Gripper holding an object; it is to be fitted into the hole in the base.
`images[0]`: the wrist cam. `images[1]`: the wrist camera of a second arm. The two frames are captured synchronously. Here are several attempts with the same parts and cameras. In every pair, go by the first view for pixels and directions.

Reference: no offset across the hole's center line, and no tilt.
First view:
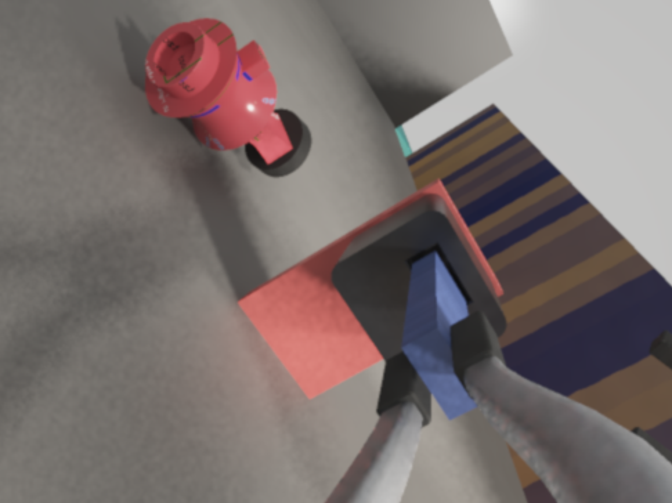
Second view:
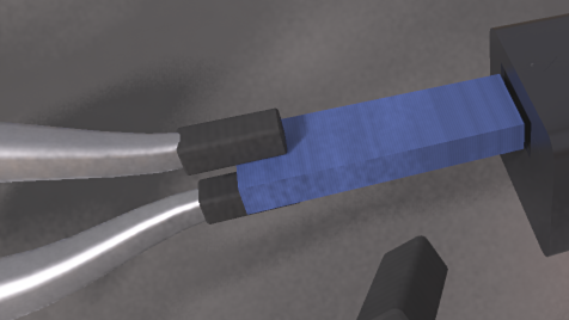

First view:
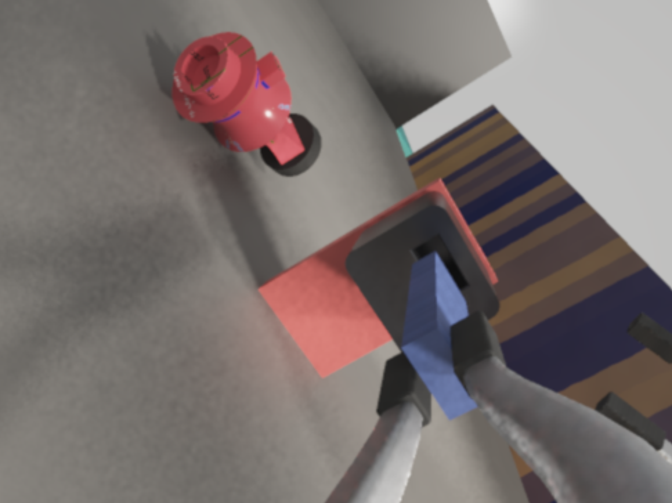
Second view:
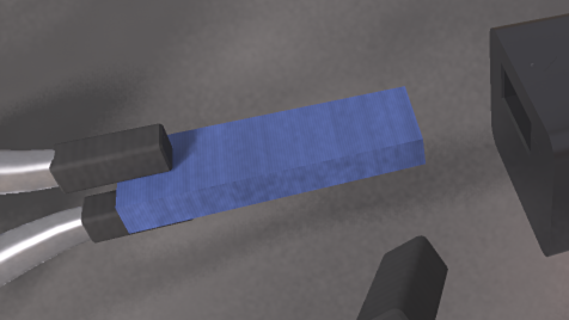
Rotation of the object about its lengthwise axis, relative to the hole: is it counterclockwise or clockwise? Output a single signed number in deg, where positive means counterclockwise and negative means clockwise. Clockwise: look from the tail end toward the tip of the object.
0

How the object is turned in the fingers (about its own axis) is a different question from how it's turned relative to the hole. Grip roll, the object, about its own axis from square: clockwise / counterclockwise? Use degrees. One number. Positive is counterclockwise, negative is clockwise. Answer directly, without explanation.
0

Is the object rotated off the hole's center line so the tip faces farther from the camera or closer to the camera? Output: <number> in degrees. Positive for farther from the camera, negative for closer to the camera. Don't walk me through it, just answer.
0

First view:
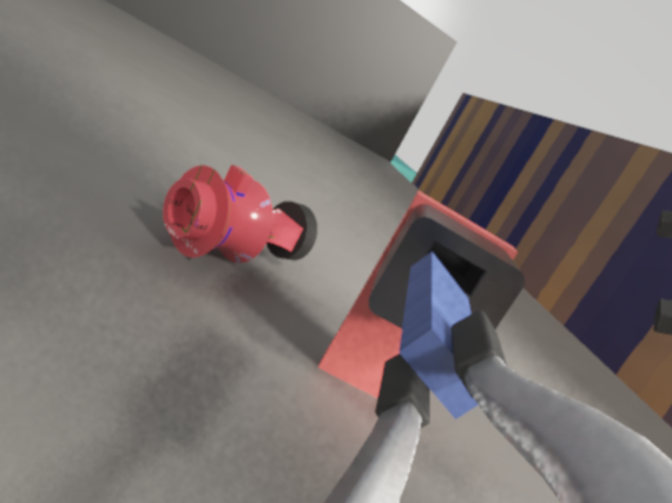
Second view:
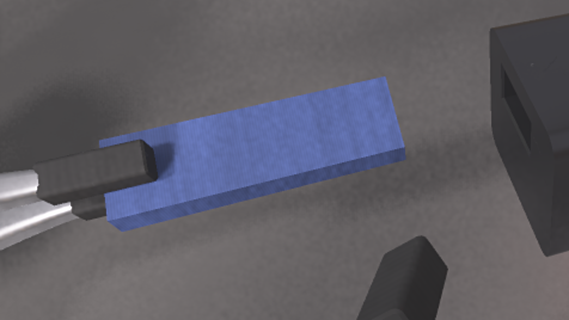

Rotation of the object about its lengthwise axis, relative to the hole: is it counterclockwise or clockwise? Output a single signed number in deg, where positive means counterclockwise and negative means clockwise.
-23

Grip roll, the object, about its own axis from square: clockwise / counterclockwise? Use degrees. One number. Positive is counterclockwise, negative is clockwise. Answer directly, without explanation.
6

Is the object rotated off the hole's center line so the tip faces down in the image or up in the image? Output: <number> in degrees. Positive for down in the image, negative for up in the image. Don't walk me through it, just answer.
-2
